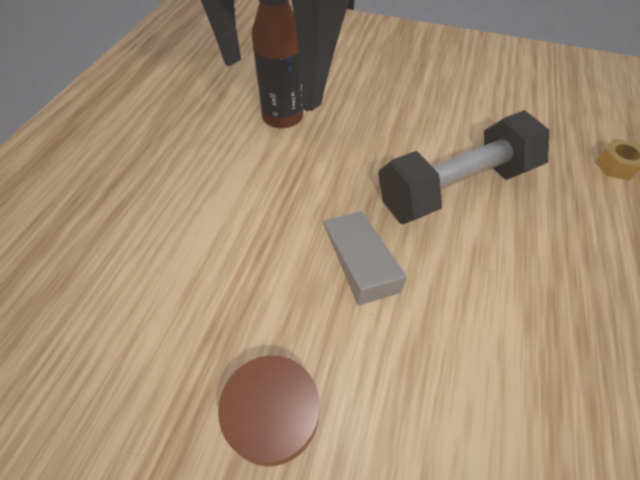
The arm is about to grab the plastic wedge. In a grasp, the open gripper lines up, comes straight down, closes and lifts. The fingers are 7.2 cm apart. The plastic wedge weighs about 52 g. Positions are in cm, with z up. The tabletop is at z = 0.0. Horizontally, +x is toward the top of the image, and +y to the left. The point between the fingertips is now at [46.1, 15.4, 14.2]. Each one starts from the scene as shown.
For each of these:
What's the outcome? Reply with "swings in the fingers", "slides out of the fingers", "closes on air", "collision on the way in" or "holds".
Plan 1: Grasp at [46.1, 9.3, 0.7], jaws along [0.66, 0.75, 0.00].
collision on the way in
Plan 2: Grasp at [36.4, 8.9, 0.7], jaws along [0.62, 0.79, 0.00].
slides out of the fingers
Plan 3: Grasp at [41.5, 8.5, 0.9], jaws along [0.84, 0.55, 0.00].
collision on the way in
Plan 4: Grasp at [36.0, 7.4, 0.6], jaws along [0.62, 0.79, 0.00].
slides out of the fingers
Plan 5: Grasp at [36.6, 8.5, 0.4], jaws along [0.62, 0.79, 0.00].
slides out of the fingers
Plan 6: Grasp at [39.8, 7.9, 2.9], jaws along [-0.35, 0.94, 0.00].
closes on air
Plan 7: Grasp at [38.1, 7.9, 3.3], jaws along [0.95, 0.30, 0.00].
closes on air
